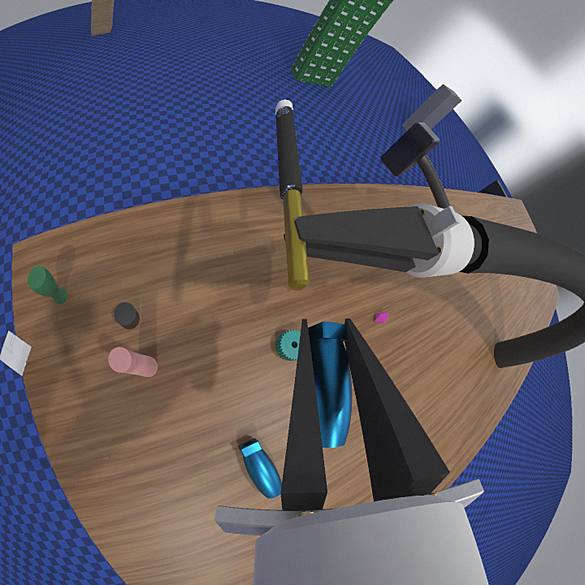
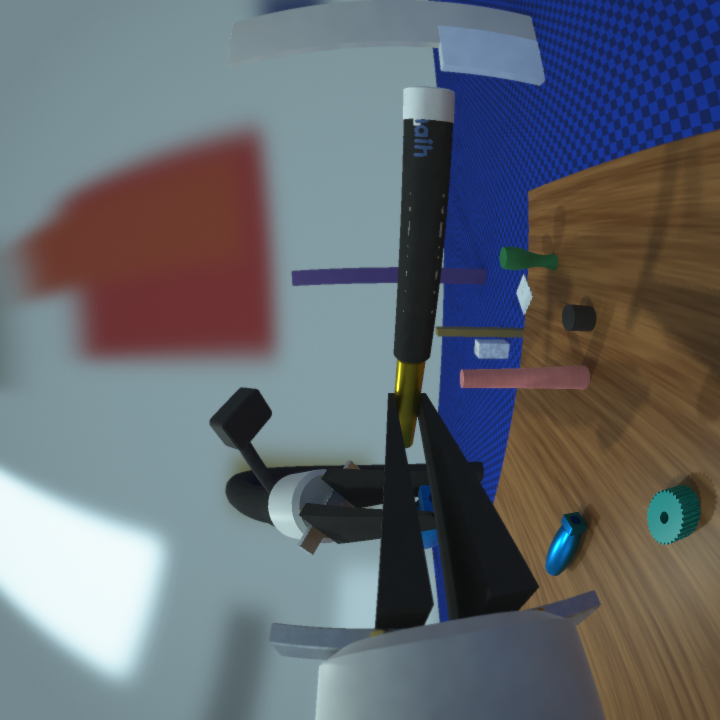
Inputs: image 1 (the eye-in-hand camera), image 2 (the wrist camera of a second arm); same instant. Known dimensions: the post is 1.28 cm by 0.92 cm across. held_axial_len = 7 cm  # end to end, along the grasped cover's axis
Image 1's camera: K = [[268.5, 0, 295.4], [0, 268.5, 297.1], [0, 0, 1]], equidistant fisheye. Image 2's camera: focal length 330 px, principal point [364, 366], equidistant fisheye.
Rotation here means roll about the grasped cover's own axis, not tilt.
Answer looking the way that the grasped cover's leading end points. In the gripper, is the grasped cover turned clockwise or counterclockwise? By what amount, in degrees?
clockwise, 27°
